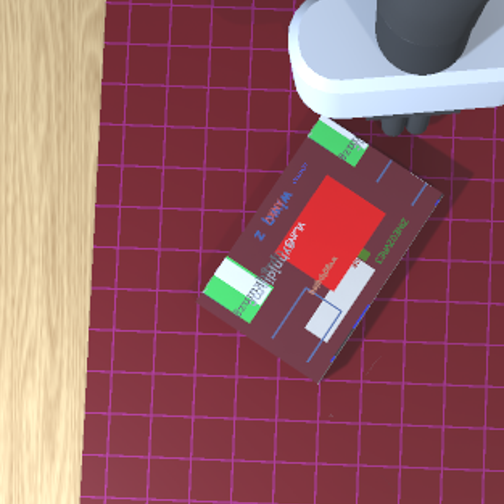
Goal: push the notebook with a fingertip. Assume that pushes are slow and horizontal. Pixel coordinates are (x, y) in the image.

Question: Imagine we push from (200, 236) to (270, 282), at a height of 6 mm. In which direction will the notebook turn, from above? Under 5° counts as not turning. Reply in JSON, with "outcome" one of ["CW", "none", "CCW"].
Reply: {"outcome": "CCW"}
